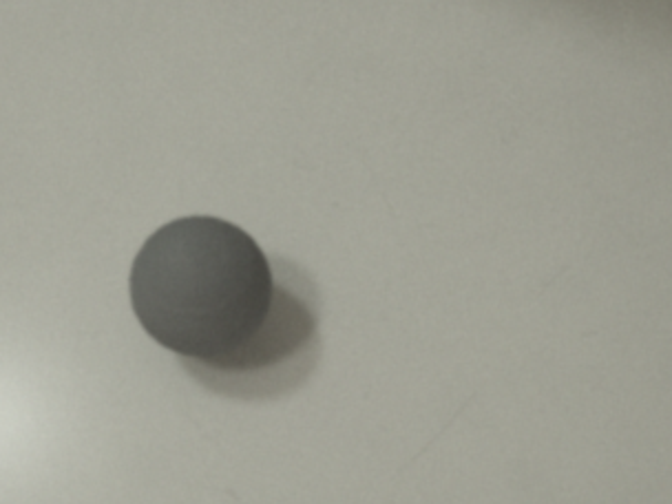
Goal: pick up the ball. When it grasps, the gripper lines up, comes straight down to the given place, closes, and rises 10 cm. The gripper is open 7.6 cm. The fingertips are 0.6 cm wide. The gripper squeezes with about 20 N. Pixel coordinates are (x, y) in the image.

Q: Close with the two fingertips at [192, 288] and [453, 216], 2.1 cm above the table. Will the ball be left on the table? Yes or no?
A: Yes
